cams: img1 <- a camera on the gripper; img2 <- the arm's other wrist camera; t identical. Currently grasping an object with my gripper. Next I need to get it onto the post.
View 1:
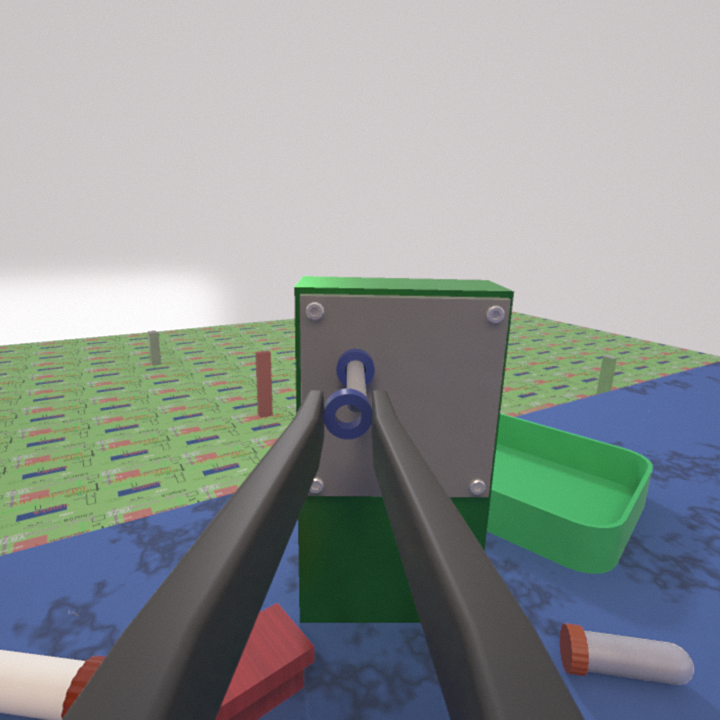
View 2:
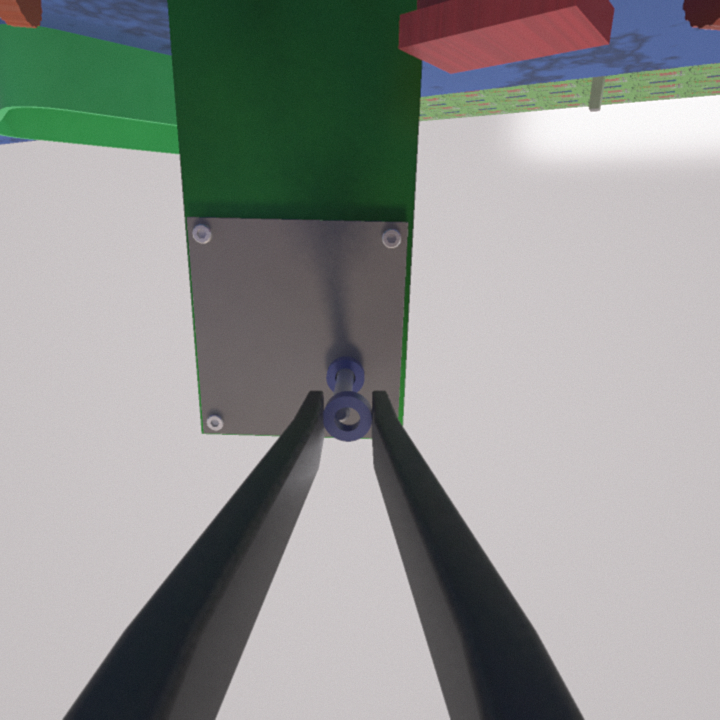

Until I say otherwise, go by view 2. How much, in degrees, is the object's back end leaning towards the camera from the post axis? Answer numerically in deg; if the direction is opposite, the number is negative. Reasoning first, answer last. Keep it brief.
If it were straight, the object would be seen about 23° from end-on
It's seen about 24° from end-on
Its back end leans 24 - 23 = 1° further from the camera, so its leading end points nearer to the camera
So: -1
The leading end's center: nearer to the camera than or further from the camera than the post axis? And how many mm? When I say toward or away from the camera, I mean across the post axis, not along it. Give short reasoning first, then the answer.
View 2: leading end at (348, 412), post at (339, 413)
View 1: leading end at (347, 410), post at (356, 404)
Let g be the gap along the axis, d the offset away from view 2's camera, and s the offset to the right in view 2
s ≈ 2.6 mm
In view 2 it looks -0.7 mm out along the axis: 0.4 g + 0.92 d - 0.02 s = -0.7
In view 1 it looks 1.8 mm out along the axis: 0.37 g - 0.92 d - 0.16 s = 1.8
Solving: g = 2.0 mm, d = -1.6 mm
So: nearer, 1.6 mm
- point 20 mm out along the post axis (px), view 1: (357, 432)
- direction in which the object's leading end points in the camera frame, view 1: [-0.06, -0.28, 0.96]
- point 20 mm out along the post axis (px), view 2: (335, 443)
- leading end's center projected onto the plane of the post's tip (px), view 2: (348, 410)
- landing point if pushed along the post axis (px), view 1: (347, 408)
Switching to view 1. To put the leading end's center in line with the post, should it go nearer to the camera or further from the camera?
nearer
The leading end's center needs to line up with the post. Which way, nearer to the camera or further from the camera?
nearer
